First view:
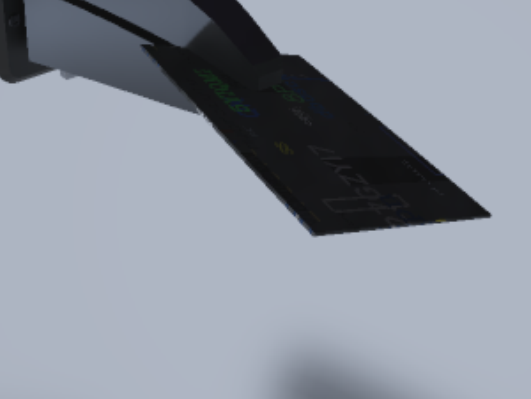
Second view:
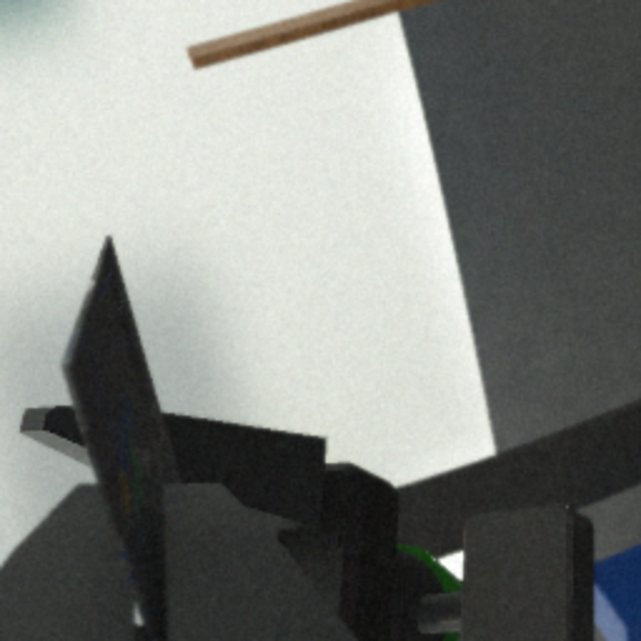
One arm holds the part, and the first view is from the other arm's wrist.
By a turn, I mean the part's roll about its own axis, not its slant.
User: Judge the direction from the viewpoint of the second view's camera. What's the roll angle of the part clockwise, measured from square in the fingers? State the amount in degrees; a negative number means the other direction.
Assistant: -15
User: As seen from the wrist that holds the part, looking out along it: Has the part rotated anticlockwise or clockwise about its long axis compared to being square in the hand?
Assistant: Anticlockwise
